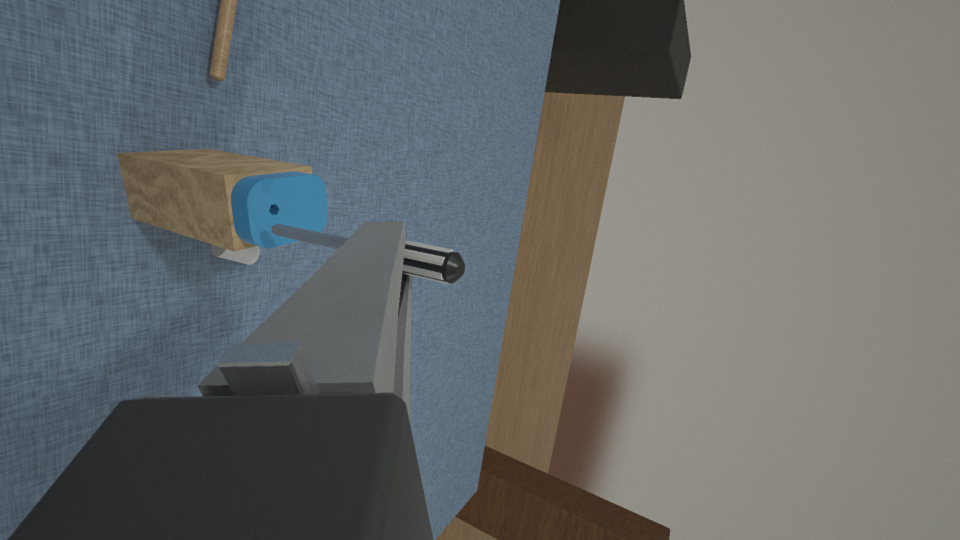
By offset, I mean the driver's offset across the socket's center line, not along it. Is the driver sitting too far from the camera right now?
No

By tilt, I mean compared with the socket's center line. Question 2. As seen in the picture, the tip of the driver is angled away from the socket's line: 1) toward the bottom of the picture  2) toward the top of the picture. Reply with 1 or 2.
1

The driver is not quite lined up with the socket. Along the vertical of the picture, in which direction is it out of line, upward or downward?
Downward

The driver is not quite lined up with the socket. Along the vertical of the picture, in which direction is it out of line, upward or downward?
Downward

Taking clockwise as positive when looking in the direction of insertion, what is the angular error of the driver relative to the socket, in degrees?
-16°

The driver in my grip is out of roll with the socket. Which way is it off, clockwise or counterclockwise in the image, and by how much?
Counterclockwise, by 16°.
